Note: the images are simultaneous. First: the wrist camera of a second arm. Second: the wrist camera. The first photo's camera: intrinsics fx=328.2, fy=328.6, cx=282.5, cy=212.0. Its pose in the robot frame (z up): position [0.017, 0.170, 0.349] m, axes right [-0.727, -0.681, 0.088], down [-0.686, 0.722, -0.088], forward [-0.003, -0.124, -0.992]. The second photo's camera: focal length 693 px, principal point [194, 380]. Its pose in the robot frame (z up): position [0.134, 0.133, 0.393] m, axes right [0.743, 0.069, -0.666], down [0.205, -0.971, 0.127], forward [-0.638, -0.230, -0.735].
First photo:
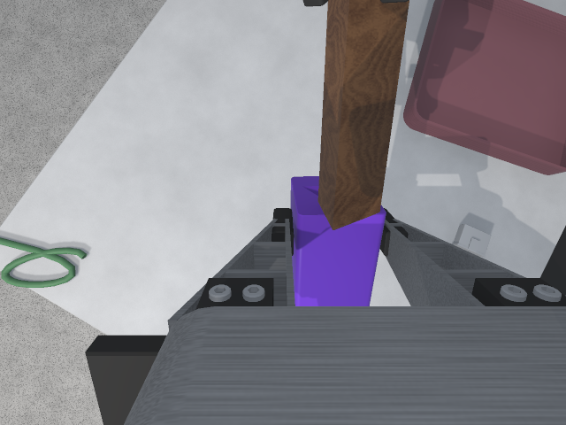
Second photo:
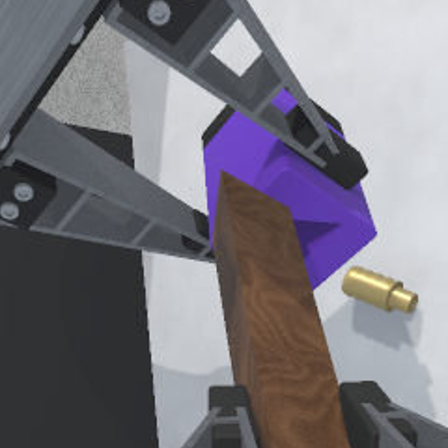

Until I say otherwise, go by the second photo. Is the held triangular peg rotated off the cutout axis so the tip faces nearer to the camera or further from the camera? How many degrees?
2 degrees nearer

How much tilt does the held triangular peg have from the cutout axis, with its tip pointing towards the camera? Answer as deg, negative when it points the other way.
2

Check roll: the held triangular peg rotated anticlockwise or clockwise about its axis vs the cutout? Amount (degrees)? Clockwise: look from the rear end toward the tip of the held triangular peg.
27 degrees clockwise

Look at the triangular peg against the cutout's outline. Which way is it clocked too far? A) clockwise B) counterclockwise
A

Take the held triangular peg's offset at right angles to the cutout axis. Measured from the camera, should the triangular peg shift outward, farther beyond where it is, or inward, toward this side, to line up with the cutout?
Outward

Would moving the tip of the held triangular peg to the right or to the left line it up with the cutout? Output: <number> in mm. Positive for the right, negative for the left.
14.5

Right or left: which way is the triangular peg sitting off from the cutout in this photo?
left
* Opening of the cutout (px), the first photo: [333, 193]
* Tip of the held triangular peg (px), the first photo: [343, 216]
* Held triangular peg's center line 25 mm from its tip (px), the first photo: [348, 155]
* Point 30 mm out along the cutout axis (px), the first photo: [339, 128]
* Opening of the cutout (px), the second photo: [293, 240]
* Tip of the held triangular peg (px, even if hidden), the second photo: [240, 204]
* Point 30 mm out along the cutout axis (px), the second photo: [306, 303]
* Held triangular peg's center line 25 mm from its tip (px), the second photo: [251, 258]
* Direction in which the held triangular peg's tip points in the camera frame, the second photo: [-0.08, -0.77, 0.63]
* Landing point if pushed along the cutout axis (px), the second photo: [240, 203]
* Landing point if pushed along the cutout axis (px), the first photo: [342, 217]

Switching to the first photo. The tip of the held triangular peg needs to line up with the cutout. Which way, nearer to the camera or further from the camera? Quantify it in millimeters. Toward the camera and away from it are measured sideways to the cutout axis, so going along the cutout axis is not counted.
22.9 mm further

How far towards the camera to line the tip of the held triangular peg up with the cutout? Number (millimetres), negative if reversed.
-22.9

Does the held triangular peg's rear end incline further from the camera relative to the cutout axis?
Yes

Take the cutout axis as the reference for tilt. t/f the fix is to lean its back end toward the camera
true

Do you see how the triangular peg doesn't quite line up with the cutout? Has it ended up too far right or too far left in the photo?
It's ended up too far right.
